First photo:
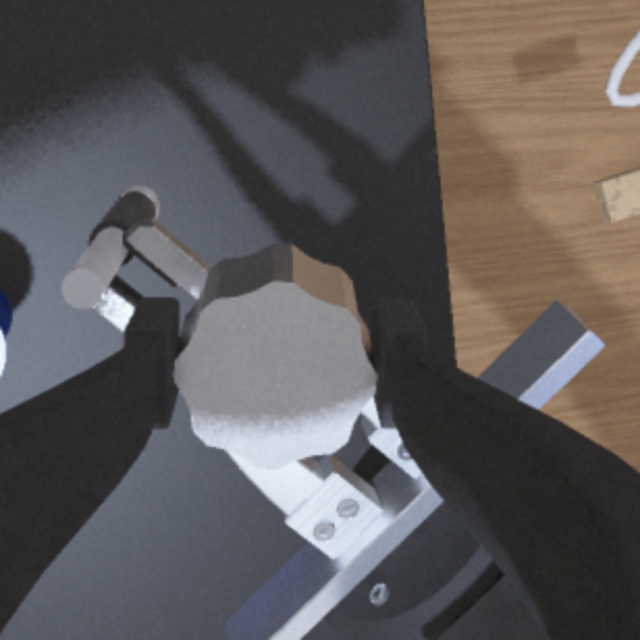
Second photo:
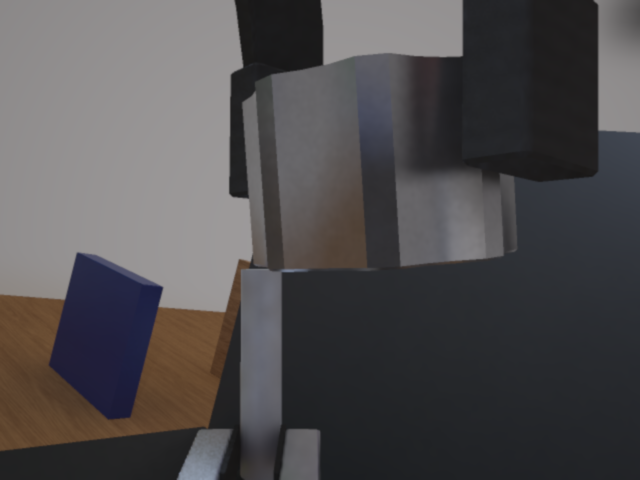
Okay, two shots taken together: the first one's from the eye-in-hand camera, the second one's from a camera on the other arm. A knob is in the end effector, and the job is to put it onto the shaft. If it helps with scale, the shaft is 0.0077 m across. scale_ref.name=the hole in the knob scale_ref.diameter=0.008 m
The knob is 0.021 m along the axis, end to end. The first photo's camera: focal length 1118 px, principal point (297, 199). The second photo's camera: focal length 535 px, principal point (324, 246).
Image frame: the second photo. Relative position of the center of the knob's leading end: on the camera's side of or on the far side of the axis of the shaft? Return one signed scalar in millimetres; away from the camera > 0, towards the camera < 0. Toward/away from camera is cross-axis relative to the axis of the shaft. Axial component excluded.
-32
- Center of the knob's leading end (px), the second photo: (382, 258)
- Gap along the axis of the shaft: 2 mm
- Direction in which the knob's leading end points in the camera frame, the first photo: [-0.01, -0.26, 0.97]
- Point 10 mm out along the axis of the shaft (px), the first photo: (72, 303)
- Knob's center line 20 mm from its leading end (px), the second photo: (373, 105)
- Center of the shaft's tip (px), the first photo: (82, 288)
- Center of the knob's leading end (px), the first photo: (275, 330)
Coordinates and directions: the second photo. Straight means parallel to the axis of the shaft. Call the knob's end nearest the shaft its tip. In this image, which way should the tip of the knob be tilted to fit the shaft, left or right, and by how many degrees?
Left, 4 degrees
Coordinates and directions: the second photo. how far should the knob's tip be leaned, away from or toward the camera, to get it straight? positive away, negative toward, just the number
-3°
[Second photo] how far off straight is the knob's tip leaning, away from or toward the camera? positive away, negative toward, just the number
+3°
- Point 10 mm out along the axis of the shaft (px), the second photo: (261, 216)
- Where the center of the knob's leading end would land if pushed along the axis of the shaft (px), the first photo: (275, 326)
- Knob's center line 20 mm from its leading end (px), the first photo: (275, 374)
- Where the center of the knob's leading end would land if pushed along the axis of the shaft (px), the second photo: (382, 276)
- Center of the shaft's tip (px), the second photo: (261, 269)
